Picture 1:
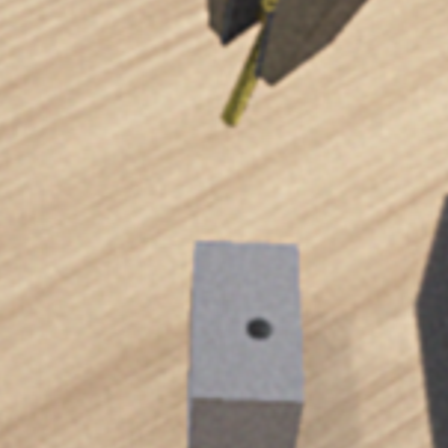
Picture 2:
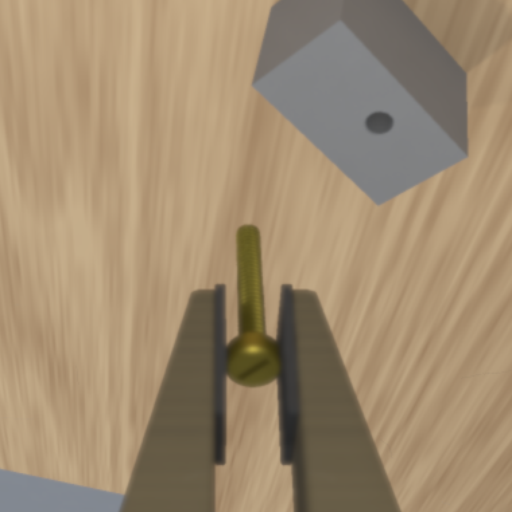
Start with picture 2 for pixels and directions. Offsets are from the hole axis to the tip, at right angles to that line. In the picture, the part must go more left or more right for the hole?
More right
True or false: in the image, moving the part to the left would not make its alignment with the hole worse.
False
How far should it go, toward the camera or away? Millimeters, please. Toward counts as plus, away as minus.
-6.9 mm
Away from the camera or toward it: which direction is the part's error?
Toward the camera.
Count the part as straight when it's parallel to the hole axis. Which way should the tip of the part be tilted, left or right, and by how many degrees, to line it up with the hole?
Right, 9 degrees
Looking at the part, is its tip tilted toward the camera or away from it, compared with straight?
away
